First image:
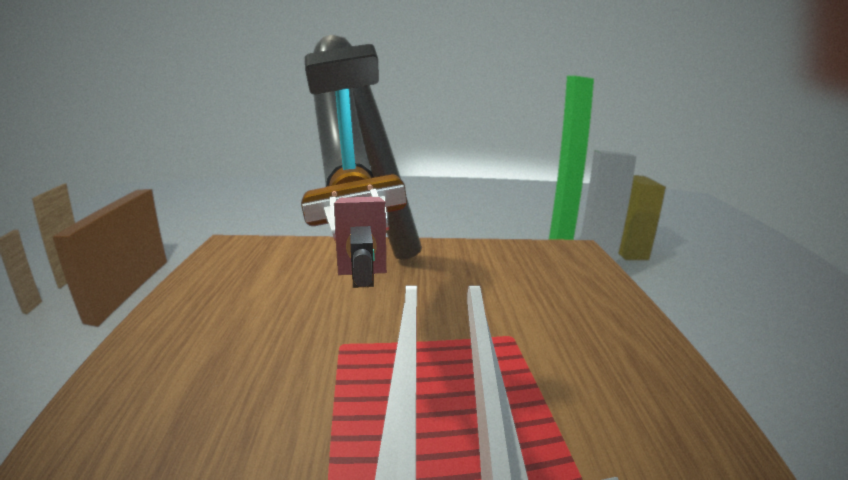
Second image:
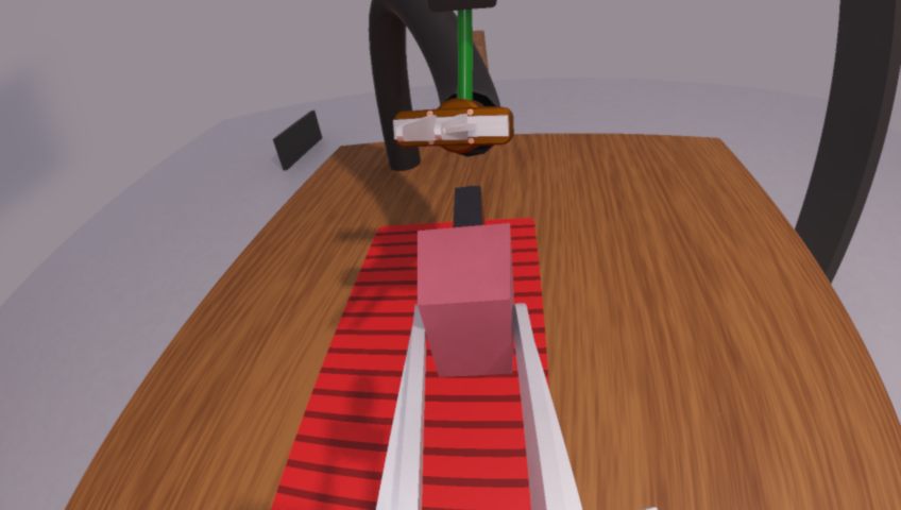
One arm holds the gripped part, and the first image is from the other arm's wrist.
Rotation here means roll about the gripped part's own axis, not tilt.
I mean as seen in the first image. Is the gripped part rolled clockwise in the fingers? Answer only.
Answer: yes
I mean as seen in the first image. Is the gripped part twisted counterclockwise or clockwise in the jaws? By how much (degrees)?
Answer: 8° clockwise
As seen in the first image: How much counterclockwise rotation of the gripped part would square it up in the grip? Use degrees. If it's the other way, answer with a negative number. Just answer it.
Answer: +8
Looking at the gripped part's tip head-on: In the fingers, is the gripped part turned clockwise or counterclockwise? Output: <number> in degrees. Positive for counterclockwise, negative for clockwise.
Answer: -8
